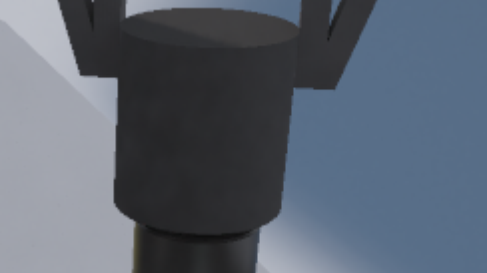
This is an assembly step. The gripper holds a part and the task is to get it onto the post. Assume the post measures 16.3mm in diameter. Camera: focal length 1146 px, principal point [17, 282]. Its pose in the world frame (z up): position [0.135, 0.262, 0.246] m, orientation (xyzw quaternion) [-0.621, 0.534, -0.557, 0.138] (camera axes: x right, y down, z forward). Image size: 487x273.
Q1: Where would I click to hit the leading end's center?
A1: [196, 203]
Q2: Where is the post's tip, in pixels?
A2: [197, 216]
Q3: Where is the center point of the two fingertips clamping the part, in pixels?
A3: [205, 78]
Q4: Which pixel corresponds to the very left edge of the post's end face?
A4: [135, 212]
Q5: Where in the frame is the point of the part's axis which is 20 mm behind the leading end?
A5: [207, 50]
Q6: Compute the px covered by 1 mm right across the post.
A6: 7.8
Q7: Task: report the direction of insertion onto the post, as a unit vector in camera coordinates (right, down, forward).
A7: [0.00, 0.90, 0.43]
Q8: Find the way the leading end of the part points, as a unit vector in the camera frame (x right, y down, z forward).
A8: [0.00, 0.90, 0.43]
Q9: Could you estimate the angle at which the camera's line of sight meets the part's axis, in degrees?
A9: 69°
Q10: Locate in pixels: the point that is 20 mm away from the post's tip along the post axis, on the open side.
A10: [208, 65]
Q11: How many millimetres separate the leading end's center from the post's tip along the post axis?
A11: 2 mm
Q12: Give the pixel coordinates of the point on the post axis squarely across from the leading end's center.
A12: [198, 202]
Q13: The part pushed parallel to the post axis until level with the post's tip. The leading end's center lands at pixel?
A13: [195, 218]
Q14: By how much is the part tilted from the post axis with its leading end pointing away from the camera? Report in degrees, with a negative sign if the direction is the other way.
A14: 0
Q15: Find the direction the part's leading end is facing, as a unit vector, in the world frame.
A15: [-0.10, -0.54, -0.84]
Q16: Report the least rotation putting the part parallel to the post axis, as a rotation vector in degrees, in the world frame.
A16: [0, 0, 0]
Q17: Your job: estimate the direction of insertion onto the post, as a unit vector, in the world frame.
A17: [-0.10, -0.54, -0.84]
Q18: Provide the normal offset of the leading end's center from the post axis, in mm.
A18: 1 mm
